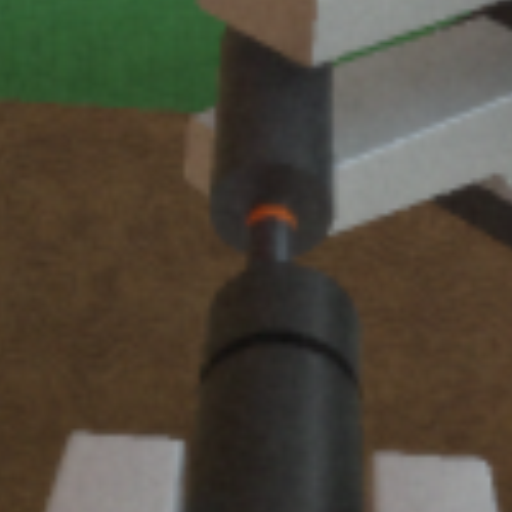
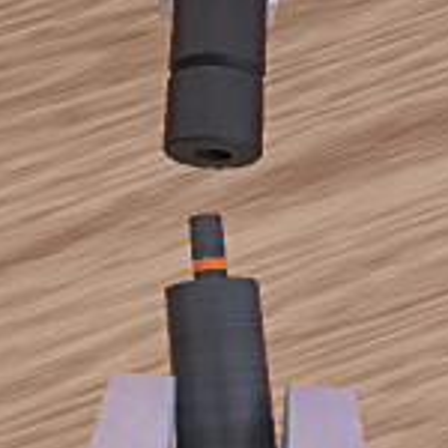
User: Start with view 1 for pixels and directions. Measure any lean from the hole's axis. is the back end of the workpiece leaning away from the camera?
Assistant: no

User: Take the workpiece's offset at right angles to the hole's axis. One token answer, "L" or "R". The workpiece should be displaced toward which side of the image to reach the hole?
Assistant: R

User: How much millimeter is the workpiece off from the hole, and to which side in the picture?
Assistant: 1 mm to the left

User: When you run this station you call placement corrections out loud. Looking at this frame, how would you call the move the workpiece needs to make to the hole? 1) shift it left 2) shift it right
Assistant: 2
